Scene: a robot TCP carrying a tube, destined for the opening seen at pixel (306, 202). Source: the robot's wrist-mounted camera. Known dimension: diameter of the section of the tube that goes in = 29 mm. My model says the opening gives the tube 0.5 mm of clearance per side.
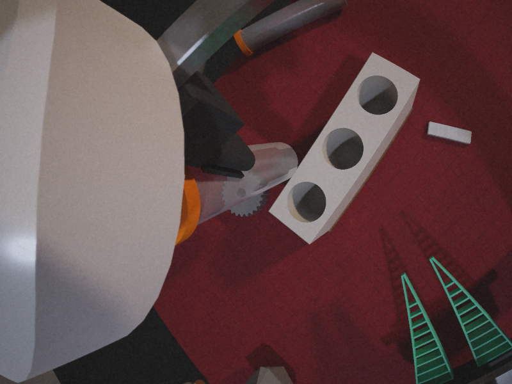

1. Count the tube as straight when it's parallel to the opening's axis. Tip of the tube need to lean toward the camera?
Yes
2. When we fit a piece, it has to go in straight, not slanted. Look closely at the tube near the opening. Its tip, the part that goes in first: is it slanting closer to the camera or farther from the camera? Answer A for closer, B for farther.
B
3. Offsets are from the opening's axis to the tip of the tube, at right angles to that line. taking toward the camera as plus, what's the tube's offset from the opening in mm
-21 mm
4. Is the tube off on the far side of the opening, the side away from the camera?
Yes
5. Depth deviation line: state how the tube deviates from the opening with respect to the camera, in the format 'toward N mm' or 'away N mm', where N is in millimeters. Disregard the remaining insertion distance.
away 21 mm
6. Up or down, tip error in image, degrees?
Up 11°
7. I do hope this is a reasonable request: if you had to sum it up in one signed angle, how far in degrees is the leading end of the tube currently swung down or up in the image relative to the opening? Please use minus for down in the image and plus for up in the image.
+11°
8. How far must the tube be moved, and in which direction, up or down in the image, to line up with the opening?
28 mm down
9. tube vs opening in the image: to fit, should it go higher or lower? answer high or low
low
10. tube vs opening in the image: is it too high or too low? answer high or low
high
